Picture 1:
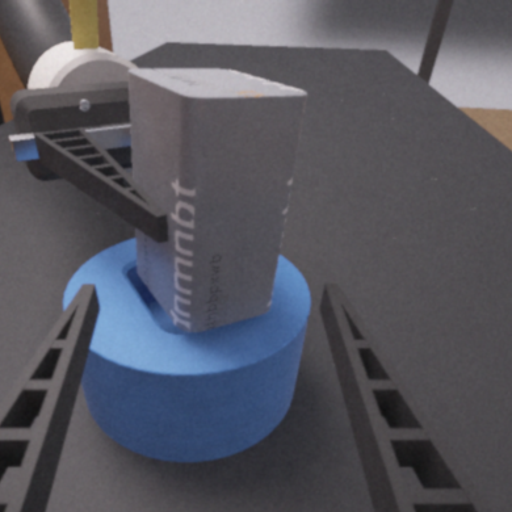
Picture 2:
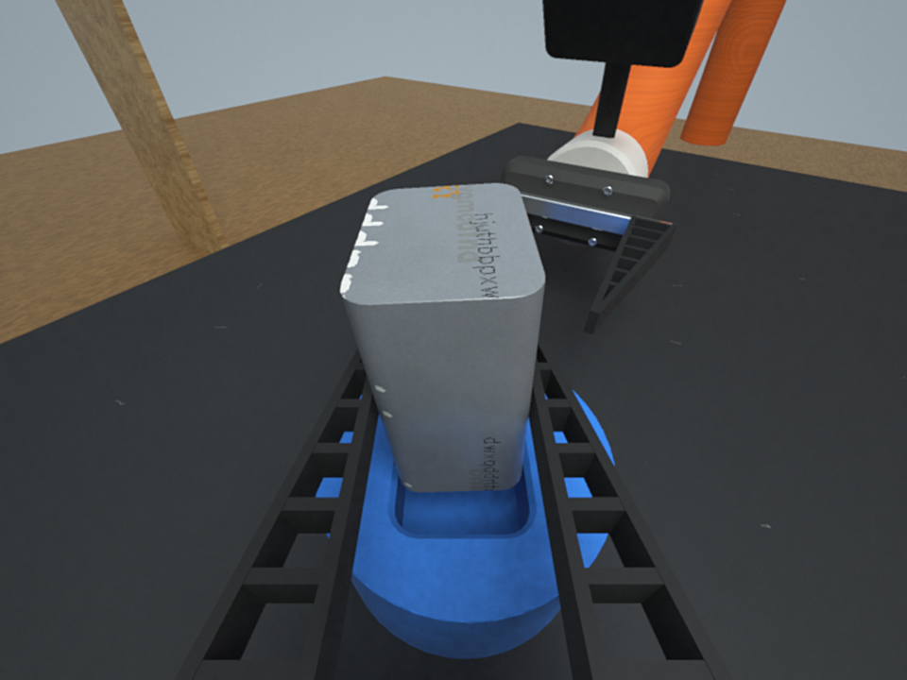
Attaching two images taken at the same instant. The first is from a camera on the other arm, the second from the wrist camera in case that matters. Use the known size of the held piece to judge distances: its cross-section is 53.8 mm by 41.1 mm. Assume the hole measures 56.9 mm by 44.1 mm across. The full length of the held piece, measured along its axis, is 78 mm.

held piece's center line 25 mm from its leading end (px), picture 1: (203, 233)
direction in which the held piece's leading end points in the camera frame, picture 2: [0.06, 0.73, 0.69]

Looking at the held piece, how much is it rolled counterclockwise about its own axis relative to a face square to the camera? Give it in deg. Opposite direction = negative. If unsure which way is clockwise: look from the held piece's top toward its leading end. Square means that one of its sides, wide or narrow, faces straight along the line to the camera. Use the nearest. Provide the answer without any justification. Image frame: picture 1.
29
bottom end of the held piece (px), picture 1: (200, 287)
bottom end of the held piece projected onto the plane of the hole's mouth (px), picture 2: (459, 427)
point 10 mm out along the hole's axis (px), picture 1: (189, 264)
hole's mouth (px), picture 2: (461, 450)
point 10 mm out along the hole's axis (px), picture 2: (461, 434)
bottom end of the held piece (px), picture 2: (459, 421)
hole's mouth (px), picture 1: (189, 284)

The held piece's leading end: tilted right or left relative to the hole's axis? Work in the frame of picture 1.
left

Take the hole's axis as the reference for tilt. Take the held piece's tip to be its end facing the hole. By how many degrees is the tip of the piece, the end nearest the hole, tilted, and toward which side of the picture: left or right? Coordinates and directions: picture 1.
3° to the left
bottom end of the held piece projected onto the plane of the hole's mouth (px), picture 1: (200, 295)
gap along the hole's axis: 3.9 mm

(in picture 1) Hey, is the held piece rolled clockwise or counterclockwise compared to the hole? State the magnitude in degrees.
0°

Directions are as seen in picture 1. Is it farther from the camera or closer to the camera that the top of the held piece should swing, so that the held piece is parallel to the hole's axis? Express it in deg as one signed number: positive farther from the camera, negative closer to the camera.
-2

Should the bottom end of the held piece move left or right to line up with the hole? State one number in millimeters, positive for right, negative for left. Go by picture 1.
-4.8

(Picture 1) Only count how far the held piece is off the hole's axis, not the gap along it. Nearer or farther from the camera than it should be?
nearer
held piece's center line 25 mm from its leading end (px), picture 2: (455, 377)

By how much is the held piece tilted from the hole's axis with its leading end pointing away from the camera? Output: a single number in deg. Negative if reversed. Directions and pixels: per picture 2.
1
